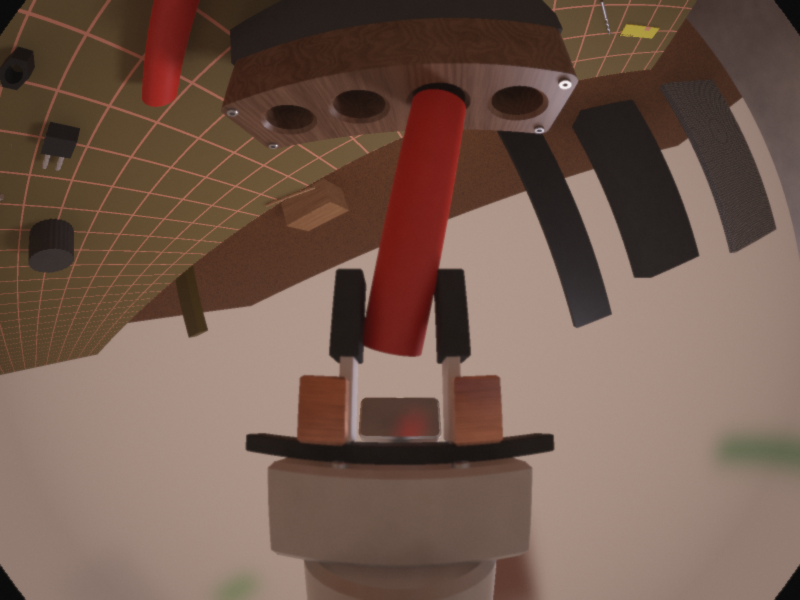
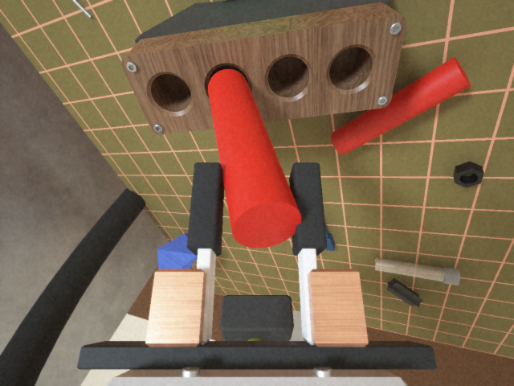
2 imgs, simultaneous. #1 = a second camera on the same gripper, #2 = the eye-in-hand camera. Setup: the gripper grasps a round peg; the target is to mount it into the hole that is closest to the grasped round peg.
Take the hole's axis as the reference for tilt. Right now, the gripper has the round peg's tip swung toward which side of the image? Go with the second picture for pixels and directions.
Left
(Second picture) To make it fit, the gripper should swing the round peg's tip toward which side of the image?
Right
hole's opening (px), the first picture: [438, 101]
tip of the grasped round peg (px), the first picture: [438, 106]
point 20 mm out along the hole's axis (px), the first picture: [440, 140]
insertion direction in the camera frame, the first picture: [0.00, -1.00, -0.02]
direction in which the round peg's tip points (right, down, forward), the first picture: [0.19, -0.98, -0.02]
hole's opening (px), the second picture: [228, 87]
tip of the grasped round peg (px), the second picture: [228, 89]
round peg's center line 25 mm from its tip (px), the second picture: [234, 110]
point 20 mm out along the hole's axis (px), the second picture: [225, 104]
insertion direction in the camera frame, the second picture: [0.00, -0.70, 0.71]
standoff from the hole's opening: 2.4 mm
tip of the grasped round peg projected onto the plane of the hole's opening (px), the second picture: [228, 87]
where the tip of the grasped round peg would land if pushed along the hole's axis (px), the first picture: [438, 101]
